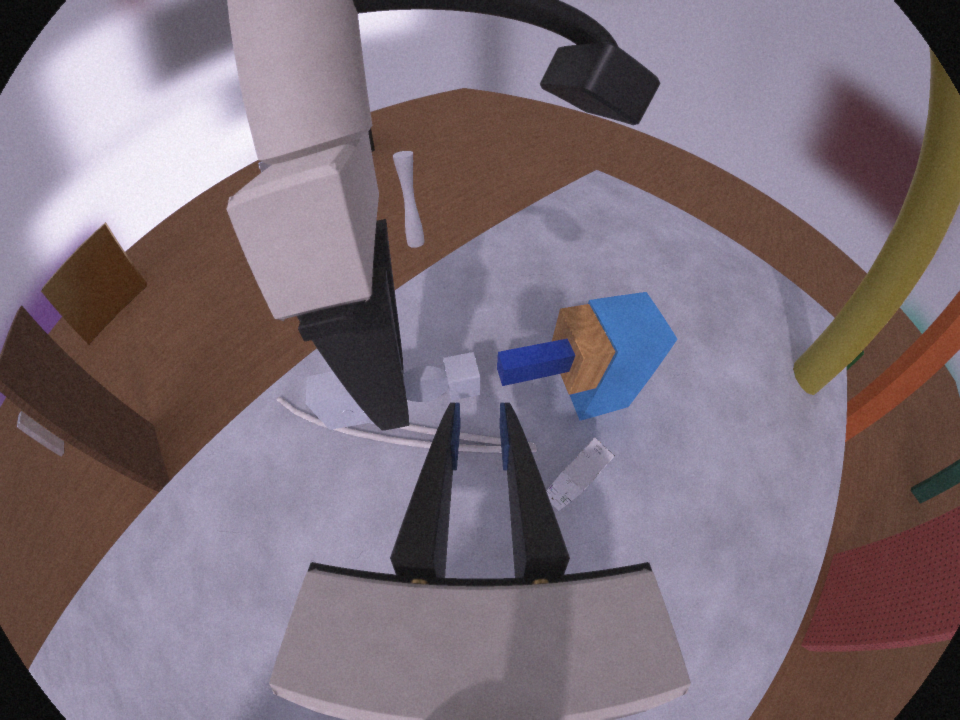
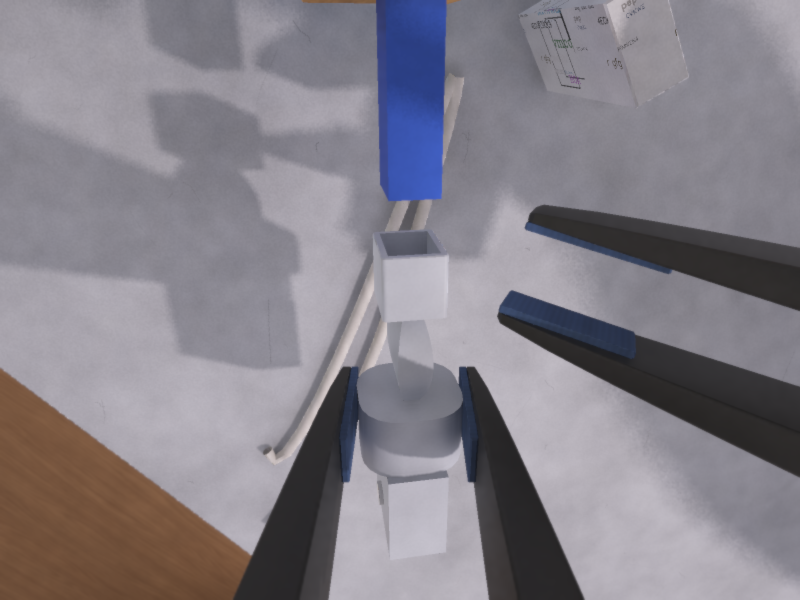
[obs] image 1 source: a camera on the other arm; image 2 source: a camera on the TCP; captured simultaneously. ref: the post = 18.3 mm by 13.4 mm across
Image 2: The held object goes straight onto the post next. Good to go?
Yes. It's lined up and straight, so slide it straight on.

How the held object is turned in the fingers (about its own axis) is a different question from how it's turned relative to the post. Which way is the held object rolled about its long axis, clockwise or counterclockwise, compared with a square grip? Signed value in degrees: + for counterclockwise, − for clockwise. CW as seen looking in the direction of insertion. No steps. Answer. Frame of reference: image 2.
-9
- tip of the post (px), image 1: x=500, y=369
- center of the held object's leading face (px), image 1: x=477, y=373
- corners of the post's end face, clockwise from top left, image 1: x=497, y=351, x=503, y=370, x=502, y=386, x=496, y=368
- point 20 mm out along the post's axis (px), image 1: x=467, y=375
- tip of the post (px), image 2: x=409, y=191
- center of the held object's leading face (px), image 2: x=408, y=242
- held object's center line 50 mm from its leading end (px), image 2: x=408, y=394
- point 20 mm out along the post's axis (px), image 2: x=409, y=261
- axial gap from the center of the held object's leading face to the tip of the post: 14 mm
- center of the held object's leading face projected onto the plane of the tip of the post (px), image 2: x=408, y=191
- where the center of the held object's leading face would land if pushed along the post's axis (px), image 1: x=500, y=369
